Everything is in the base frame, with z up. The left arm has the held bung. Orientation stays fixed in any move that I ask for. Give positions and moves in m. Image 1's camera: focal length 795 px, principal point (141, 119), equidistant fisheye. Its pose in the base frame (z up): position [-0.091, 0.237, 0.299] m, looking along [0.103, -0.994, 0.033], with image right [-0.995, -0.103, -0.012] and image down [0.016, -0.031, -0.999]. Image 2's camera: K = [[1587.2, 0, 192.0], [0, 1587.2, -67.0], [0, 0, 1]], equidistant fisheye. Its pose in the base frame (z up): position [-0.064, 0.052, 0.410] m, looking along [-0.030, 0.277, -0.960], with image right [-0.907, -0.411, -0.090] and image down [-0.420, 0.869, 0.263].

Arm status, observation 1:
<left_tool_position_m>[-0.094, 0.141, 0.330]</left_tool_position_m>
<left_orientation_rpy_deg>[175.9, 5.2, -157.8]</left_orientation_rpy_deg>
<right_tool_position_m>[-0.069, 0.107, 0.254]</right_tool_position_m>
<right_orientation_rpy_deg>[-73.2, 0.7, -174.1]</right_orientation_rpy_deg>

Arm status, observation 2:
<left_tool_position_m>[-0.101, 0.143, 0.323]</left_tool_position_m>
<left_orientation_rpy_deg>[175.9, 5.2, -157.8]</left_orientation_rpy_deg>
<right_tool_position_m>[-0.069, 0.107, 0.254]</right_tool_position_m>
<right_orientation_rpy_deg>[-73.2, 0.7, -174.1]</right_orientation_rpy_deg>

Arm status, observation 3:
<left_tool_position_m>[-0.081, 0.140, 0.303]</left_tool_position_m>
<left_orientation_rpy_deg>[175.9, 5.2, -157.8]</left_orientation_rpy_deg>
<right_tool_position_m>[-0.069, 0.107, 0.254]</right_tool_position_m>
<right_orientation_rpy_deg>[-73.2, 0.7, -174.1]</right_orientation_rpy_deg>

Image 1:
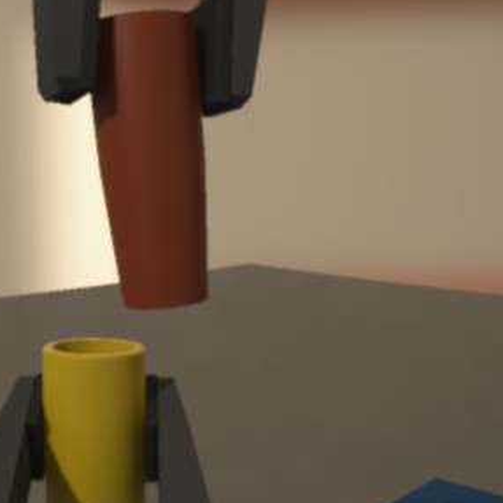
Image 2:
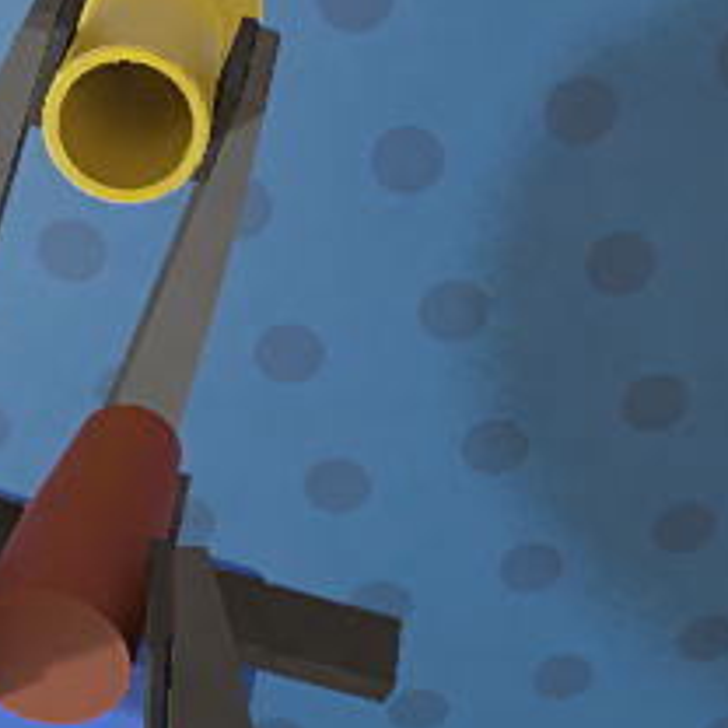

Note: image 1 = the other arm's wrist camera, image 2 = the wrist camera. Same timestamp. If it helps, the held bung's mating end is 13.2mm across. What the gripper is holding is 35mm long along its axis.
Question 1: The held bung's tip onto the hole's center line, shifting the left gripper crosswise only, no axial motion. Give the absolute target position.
[-0.068, 0.113, 0.301]

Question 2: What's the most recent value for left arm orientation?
[175.9, 5.2, -157.8]

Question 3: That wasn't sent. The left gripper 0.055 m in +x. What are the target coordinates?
[-0.026, 0.140, 0.303]
